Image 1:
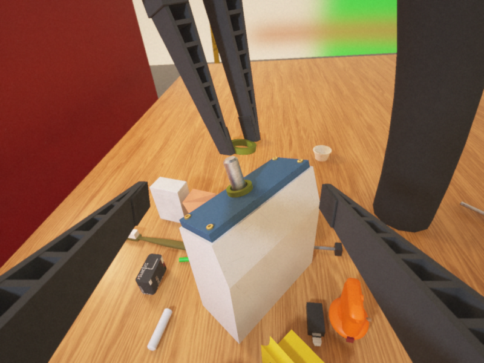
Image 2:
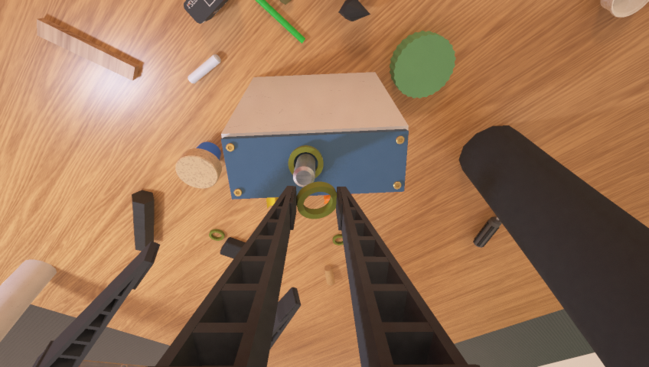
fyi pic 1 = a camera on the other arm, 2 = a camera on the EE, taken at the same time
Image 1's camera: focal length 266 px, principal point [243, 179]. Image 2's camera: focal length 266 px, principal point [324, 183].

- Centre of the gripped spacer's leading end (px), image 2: [316, 198]
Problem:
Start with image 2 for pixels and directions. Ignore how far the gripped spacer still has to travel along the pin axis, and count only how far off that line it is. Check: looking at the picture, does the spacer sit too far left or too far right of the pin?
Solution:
Too far right
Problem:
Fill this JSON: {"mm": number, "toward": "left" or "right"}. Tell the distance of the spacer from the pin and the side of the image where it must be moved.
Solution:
{"mm": 7.8, "toward": "left"}
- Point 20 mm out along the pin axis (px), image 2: [301, 191]
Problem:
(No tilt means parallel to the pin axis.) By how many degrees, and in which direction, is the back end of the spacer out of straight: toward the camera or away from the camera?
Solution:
15°, away from the camera
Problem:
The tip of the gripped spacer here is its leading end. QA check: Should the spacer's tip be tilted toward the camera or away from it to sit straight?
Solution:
The tip should be tilted 15° away from the camera.
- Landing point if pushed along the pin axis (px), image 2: [316, 194]
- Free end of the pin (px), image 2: [303, 177]
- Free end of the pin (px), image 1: [229, 158]
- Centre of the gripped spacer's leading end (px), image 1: [241, 149]
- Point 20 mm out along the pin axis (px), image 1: [222, 135]
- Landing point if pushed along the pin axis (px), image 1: [243, 155]
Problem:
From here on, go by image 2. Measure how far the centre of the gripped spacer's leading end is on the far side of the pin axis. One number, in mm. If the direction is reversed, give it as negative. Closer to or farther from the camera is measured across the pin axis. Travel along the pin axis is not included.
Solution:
+9.2
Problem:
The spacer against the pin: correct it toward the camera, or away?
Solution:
toward the camera
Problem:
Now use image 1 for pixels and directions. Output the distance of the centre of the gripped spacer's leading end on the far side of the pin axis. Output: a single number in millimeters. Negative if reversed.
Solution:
-4.3
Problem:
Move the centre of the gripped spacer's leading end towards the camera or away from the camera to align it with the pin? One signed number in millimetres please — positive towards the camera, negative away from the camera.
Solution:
-4.3
